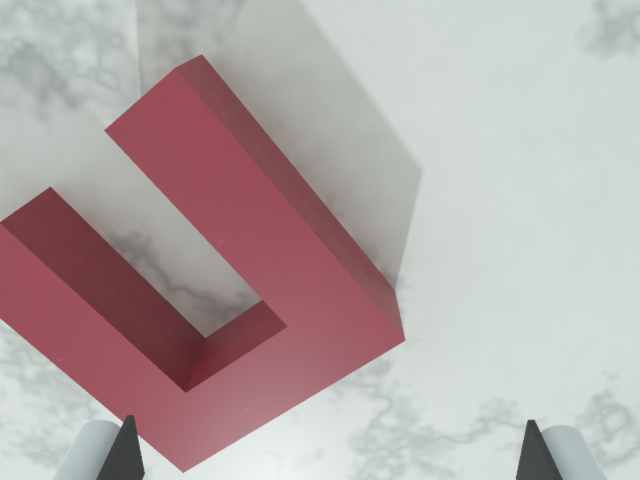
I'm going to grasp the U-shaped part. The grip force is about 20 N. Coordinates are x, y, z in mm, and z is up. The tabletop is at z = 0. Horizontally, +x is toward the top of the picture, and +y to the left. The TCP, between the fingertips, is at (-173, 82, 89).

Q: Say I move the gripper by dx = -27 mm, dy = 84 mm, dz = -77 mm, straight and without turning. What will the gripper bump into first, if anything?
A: The U-shaped part

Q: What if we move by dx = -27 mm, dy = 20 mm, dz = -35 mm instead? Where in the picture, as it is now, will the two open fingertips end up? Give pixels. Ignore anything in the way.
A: (124, 420) and (396, 423)

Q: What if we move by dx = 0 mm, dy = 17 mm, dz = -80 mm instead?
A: (166, 262) and (394, 263)

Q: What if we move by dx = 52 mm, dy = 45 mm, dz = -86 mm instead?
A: (61, 102) and (310, 102)

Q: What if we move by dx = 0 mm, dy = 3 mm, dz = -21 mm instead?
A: (157, 377) and (481, 380)
